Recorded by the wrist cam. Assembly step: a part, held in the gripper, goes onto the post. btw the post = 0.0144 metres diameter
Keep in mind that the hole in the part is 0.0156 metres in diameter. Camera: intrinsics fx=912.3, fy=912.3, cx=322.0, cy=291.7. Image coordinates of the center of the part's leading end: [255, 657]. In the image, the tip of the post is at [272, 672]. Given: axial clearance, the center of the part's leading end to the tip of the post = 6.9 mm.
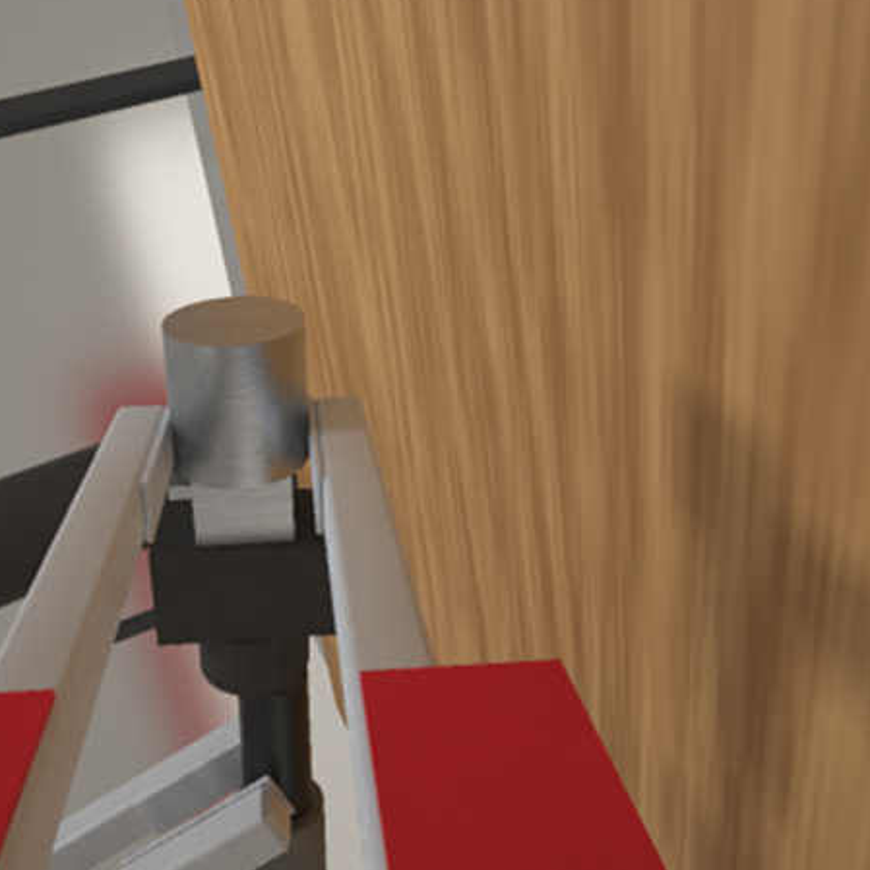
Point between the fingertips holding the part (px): [242, 423]
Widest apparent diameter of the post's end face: 72 px
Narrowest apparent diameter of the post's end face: 44 px
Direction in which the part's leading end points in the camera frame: [0.03, 0.95, 0.32]
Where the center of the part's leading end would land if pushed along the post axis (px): [257, 688]

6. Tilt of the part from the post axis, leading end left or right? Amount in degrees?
1° right

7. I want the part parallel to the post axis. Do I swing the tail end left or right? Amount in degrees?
1° right

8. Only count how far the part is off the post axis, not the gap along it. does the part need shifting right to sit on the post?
yes

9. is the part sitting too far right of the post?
no

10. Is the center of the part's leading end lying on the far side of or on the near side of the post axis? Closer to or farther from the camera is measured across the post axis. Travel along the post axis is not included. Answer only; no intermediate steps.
Near side

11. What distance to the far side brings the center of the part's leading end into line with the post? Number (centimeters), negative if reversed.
0.47

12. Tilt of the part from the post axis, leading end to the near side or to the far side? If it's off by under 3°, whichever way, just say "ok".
Far side

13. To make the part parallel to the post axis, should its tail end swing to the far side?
Yes
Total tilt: 6°
